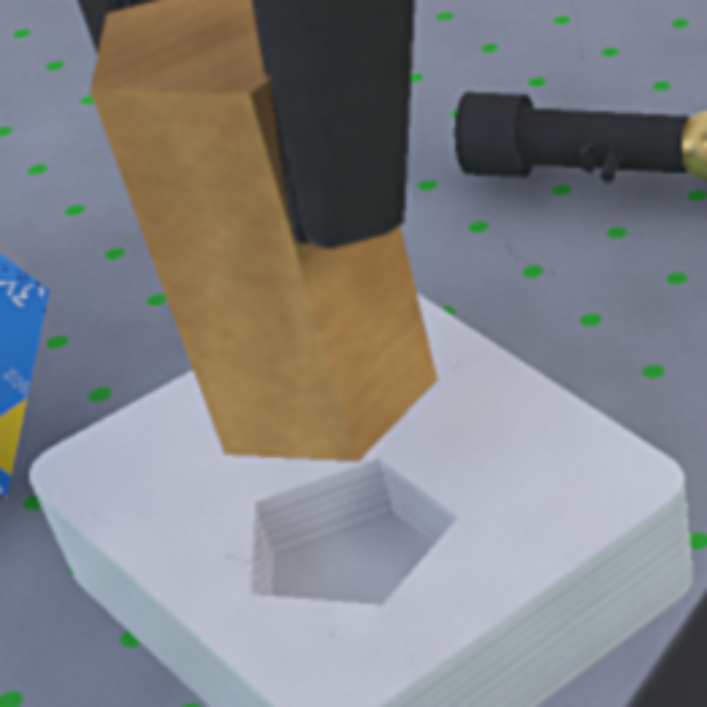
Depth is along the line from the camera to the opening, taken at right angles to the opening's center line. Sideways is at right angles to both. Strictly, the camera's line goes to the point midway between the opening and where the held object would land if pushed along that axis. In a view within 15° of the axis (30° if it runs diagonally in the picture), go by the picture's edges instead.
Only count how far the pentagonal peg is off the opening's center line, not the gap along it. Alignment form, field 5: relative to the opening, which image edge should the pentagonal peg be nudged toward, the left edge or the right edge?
Left edge

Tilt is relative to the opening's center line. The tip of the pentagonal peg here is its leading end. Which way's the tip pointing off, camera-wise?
Toward the camera.

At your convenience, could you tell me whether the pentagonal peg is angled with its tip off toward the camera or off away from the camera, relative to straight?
Toward

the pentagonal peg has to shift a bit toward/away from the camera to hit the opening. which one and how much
away, 4.6 mm
